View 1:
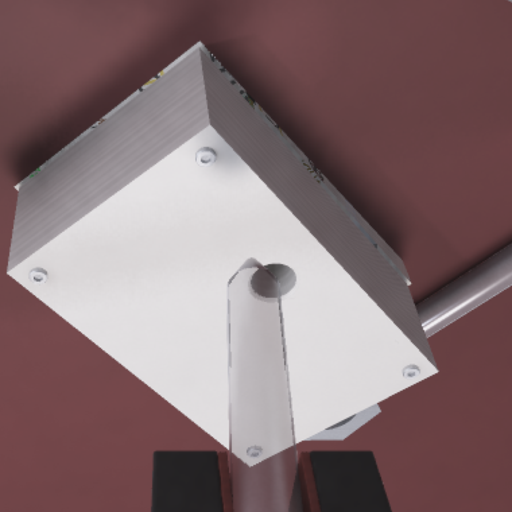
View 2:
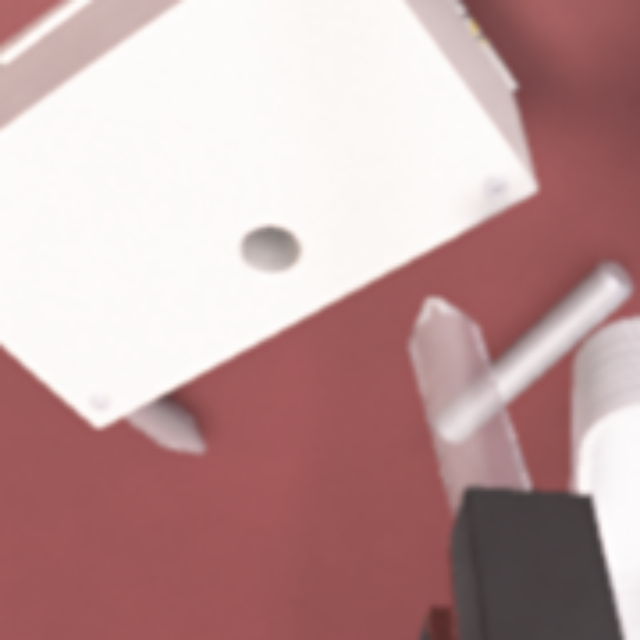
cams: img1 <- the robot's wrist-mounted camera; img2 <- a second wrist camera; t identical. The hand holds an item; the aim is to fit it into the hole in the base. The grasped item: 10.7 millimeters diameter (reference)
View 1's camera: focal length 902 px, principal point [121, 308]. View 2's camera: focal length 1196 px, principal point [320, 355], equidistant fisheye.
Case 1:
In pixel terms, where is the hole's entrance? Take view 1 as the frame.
[273, 283]

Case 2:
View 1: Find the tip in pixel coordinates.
[251, 262]

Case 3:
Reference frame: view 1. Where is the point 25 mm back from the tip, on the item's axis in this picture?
[256, 337]

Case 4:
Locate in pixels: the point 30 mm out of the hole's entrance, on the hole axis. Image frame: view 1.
[290, 370]

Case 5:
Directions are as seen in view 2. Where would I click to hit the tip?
[433, 304]

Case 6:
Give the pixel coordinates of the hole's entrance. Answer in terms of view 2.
[270, 252]

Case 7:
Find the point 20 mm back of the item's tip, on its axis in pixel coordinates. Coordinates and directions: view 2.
[457, 384]

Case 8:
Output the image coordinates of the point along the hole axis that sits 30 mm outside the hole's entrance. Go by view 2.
[264, 367]

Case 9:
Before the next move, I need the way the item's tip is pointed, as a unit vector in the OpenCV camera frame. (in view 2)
[-0.10, -0.61, 0.78]

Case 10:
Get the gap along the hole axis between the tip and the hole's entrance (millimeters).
24

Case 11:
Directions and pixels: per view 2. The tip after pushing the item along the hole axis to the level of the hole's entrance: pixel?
[423, 217]

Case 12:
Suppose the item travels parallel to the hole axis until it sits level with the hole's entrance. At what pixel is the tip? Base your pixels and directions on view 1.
[240, 196]

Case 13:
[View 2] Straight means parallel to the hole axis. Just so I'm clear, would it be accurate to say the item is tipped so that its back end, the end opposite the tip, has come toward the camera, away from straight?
Yes

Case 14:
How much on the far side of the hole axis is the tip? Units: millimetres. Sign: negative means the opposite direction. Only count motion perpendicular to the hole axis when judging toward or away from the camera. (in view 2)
-7

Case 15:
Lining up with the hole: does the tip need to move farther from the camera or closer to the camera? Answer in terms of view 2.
Farther

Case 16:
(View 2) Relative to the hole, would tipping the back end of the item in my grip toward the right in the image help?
No

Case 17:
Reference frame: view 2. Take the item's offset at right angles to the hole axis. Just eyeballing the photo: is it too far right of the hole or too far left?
It's too far right.

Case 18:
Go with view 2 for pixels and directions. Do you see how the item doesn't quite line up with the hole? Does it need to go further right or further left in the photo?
It needs to go further left.

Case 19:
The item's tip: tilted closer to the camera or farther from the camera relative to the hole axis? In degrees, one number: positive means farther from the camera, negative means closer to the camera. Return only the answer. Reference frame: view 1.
+6

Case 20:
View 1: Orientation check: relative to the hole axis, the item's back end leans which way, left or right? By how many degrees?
3° left

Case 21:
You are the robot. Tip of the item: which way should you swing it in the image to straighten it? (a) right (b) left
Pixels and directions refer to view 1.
b
